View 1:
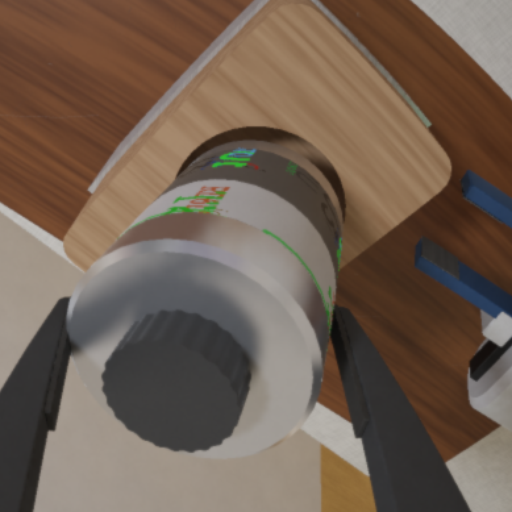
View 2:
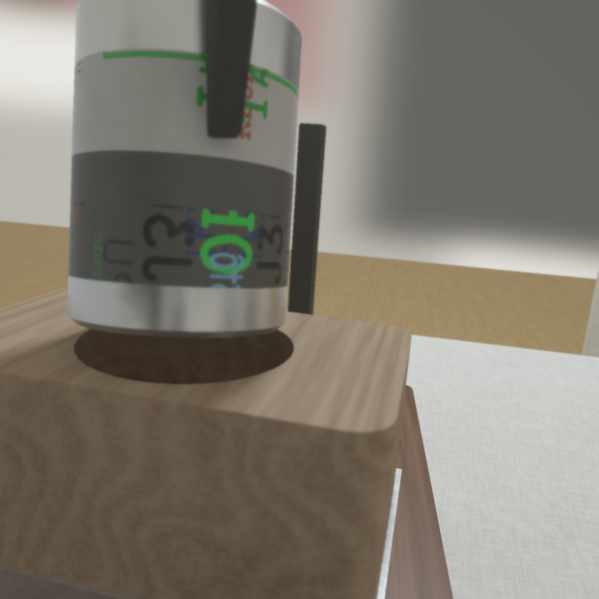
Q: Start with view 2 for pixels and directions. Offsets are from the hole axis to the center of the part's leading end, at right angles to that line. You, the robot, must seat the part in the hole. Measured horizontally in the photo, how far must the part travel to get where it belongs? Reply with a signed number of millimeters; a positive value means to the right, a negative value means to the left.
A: +2 mm

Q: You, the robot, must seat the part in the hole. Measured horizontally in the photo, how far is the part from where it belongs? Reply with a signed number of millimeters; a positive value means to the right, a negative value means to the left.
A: -2 mm

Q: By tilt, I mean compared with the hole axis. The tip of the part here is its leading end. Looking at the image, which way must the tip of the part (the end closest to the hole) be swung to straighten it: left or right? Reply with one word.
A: right

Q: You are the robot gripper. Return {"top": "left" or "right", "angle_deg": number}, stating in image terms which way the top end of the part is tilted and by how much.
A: {"top": "right", "angle_deg": 2}

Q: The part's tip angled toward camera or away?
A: toward
